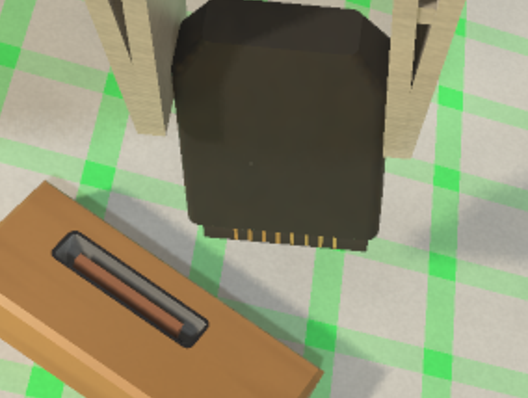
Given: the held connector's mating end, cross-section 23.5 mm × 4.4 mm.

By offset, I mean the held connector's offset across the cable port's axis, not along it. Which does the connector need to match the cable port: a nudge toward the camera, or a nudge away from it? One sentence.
It needs a nudge toward the camera.
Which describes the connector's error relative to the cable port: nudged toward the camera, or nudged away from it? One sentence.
It's nudged away from the camera.
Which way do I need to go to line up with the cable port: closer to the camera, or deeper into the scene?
Closer to the camera.
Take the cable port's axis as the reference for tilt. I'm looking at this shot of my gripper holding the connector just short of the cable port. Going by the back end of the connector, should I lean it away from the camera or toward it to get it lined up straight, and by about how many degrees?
Away from the camera, 10°
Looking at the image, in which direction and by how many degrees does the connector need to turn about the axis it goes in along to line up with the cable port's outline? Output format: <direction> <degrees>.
clockwise 25
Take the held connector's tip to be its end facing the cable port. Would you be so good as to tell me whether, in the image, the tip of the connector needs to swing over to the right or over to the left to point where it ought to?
It needs to swing 15° over to the left.
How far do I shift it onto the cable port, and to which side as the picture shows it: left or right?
17 mm to the left
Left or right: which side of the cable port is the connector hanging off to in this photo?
right
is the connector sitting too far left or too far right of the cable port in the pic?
too far right
